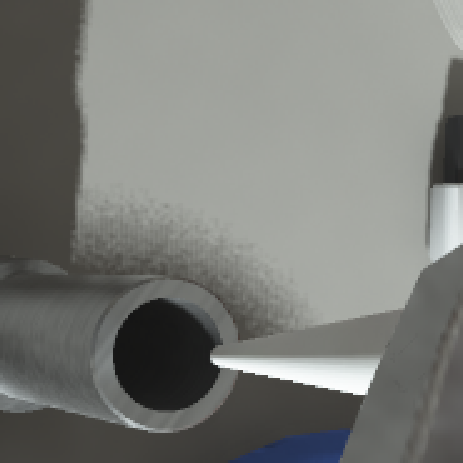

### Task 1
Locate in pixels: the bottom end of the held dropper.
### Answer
(219, 355)

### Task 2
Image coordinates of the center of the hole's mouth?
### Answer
(169, 354)

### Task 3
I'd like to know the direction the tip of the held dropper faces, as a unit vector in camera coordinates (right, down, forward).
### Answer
[-0.63, 0.03, 0.78]

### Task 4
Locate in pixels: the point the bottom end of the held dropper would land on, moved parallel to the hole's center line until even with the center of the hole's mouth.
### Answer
(179, 350)

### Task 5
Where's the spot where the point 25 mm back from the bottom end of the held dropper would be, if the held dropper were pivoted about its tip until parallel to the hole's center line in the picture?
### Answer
(333, 370)

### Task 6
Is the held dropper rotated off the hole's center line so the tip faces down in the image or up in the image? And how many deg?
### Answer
down, 3 deg

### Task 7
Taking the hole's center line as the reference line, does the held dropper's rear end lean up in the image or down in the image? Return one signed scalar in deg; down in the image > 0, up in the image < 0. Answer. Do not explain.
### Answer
-3

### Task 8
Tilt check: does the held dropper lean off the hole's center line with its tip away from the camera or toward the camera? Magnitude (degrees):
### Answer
toward, 3 deg

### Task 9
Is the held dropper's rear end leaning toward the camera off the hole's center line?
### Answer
no

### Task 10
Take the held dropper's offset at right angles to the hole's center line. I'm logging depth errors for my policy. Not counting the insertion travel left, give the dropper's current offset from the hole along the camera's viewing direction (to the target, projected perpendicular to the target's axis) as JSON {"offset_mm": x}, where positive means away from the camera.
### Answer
{"offset_mm": 1.1}

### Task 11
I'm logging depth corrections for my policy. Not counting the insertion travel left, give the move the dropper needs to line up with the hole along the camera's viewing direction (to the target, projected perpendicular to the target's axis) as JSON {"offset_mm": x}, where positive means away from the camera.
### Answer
{"offset_mm": -1.1}
